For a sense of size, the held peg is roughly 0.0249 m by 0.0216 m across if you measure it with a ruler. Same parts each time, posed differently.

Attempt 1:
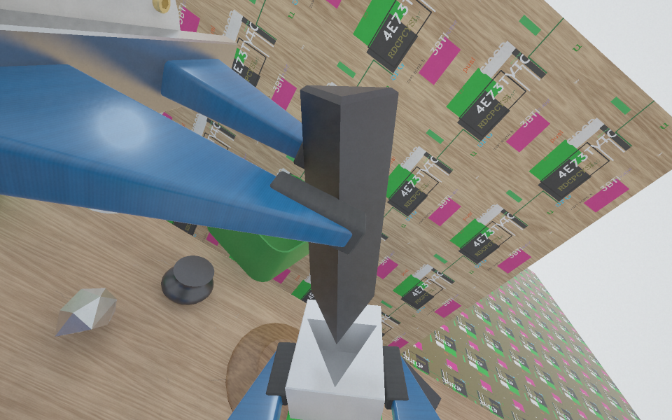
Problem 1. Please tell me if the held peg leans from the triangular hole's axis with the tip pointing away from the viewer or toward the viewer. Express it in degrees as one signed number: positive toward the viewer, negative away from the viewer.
0
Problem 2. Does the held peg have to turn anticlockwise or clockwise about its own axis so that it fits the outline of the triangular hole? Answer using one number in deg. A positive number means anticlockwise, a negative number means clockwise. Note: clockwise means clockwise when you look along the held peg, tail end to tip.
0
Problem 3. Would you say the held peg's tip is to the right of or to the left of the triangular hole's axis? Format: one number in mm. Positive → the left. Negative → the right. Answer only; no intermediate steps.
0.0
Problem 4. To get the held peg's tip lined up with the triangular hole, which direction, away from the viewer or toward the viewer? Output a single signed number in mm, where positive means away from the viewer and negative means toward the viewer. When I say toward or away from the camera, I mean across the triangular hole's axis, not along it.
0.0
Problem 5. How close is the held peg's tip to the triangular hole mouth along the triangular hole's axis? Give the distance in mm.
18.8 mm

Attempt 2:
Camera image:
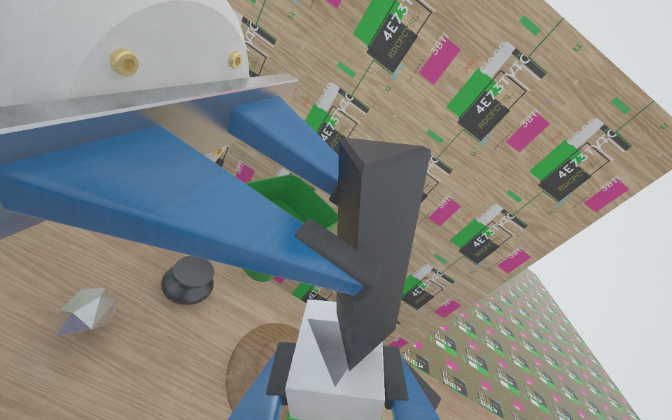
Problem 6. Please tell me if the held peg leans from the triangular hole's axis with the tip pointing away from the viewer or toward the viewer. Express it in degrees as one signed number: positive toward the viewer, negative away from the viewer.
0
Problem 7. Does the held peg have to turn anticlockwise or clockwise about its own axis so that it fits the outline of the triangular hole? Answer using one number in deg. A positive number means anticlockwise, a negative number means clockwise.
+14
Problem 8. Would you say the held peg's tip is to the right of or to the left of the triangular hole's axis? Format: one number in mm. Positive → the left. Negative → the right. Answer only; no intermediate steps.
-8.0
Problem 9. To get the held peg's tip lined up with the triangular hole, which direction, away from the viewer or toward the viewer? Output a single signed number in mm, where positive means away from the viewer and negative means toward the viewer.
+1.7
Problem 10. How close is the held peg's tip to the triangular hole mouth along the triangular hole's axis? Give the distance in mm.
6.0 mm

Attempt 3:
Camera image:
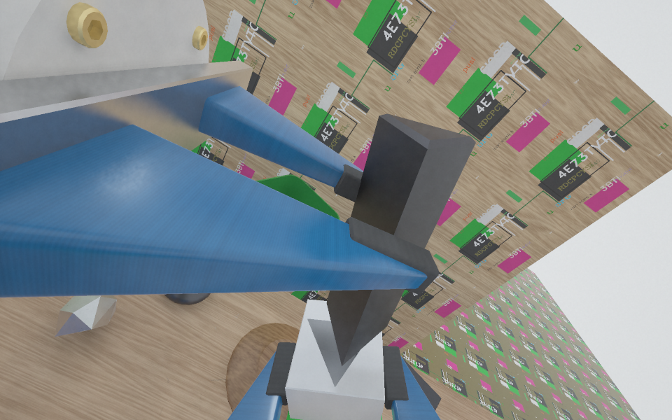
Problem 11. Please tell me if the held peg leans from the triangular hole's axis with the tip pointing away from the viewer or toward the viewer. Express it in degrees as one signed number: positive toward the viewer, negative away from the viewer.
+1
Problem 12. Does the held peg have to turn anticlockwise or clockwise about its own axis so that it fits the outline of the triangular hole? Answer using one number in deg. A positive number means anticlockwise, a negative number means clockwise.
+10
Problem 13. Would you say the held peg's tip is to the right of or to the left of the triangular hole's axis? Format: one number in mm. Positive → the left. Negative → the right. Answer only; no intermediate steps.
-4.3
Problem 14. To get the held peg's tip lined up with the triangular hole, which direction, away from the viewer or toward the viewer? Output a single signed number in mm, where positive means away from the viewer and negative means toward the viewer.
+4.3
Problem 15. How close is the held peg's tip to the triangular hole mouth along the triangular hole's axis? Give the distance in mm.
12.7 mm
